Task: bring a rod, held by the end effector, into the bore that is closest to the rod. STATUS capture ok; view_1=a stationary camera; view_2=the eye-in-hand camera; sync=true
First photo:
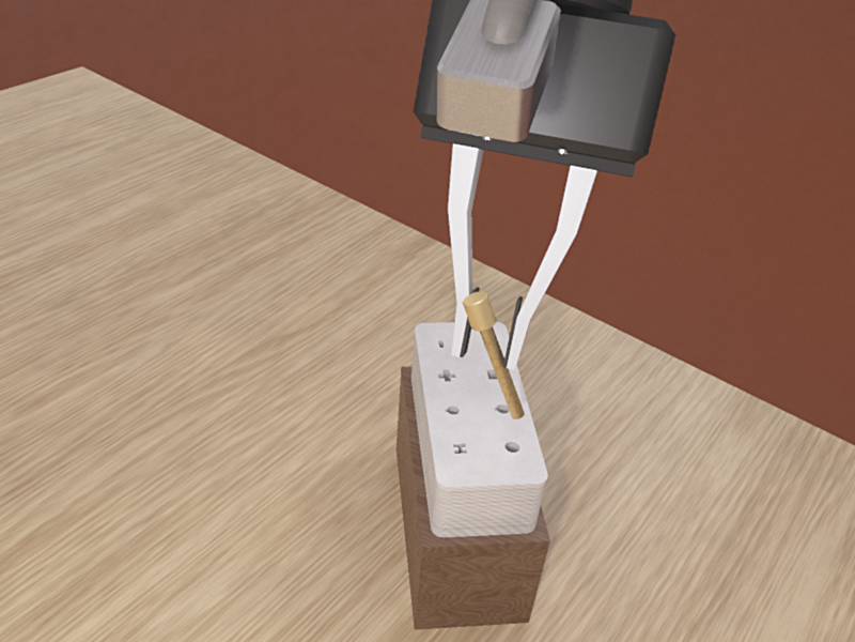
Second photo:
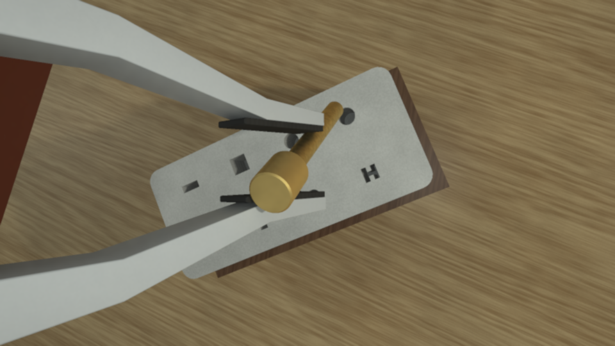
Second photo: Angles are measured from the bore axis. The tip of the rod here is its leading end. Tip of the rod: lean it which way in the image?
Left
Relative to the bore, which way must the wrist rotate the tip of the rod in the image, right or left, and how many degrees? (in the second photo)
Left, 5 degrees
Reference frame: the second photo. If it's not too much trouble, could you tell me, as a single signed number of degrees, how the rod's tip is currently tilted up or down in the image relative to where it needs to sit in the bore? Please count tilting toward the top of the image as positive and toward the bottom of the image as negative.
+26°
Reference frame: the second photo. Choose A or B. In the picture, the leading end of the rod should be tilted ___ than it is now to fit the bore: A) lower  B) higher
A
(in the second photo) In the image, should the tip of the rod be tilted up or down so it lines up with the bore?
down
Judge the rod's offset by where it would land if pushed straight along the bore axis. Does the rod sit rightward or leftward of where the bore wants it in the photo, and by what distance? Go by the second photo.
Leftward, 1 mm
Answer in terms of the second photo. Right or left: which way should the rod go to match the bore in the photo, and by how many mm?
Right, 1 mm
